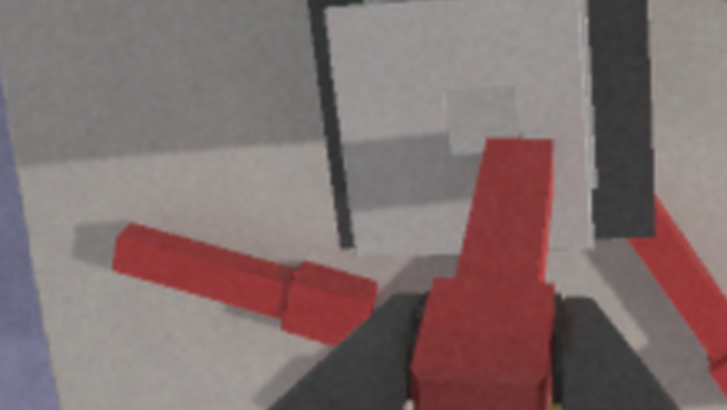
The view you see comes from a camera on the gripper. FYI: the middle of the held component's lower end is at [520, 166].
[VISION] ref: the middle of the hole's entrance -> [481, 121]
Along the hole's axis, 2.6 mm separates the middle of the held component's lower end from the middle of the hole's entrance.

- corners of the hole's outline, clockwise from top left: [443, 89], [514, 85], [519, 153], [449, 157]
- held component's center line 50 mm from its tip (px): [495, 321]
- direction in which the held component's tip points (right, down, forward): [0.11, -0.60, 0.79]
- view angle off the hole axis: 17 deg
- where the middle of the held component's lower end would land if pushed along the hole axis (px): [521, 161]

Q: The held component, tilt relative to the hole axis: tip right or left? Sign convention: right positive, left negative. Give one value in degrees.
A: -2

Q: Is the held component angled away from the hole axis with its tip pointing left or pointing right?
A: left

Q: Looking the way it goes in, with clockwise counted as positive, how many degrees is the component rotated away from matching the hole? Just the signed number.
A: +5

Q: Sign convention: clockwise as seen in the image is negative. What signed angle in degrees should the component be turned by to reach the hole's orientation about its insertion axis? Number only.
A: 5

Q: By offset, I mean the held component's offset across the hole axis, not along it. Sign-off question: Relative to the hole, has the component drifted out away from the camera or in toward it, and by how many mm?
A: Out away from the camera, 5 mm

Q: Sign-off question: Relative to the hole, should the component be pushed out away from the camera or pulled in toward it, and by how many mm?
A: In toward the camera, 5 mm

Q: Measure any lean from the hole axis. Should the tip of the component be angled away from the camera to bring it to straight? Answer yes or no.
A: yes

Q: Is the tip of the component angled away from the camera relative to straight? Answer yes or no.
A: no
